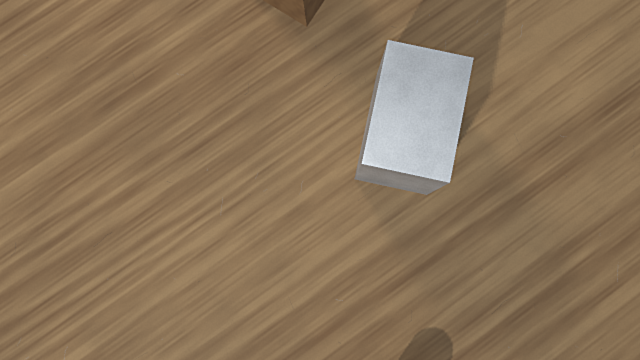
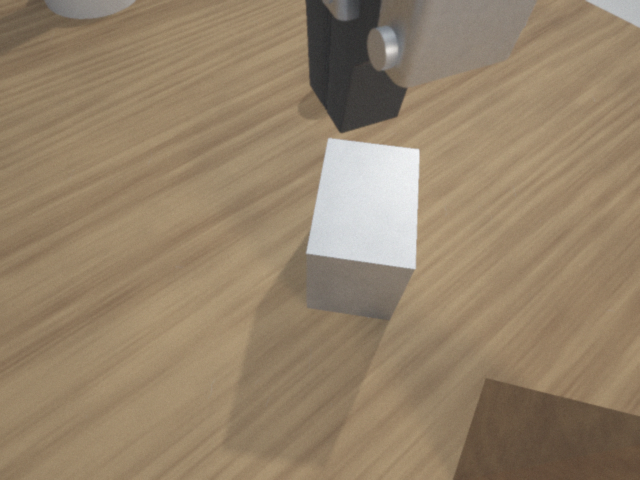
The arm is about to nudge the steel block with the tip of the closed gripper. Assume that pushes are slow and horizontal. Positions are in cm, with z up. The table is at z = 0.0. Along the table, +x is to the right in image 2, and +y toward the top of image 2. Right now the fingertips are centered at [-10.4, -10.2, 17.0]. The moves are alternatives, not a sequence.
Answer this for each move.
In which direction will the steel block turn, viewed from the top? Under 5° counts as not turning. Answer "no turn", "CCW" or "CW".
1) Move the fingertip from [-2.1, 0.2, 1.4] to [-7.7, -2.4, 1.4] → CCW
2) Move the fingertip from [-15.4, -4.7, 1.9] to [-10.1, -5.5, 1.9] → CCW
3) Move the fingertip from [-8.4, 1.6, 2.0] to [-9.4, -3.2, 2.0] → CCW
